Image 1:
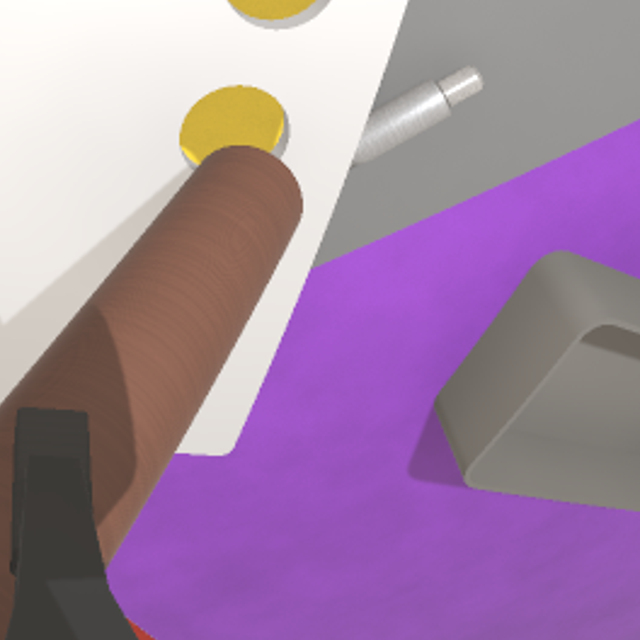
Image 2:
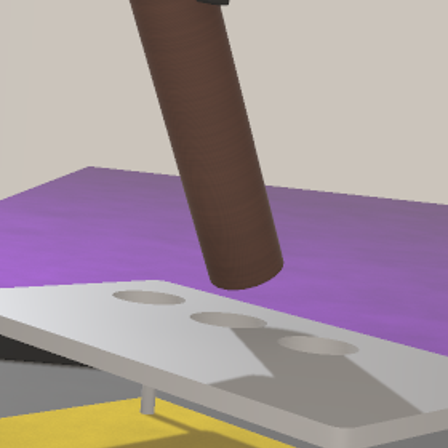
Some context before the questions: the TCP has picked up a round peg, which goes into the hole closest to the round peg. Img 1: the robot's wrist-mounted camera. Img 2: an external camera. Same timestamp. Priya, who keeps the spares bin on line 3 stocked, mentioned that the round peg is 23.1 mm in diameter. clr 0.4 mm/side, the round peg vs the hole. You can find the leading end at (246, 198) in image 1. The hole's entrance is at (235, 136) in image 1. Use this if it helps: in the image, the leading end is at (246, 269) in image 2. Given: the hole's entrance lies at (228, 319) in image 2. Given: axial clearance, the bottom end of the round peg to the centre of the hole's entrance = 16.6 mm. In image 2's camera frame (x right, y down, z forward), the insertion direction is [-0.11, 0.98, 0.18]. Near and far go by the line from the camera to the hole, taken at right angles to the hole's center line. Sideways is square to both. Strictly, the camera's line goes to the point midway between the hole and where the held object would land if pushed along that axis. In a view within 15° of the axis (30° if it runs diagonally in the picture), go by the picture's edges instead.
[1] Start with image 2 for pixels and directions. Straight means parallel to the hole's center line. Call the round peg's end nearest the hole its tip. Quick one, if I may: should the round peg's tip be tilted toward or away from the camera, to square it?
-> Toward
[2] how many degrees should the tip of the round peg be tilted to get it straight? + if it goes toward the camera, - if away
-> +23°
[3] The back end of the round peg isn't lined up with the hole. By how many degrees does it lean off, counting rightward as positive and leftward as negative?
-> -18°
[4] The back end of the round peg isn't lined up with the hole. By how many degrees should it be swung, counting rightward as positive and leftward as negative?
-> +18°
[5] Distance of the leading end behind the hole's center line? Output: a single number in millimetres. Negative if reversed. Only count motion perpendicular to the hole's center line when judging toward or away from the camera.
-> -3.0
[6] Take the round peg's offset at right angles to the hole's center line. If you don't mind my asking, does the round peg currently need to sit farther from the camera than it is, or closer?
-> farther
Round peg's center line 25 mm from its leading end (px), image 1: (205, 261)
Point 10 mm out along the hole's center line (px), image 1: (244, 160)
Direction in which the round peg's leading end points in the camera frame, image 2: [0.19, 0.82, 0.54]
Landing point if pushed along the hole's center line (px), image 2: (241, 323)
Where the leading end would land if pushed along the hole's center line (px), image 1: (231, 156)
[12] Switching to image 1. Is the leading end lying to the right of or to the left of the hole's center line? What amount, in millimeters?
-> Left, 2.2 mm
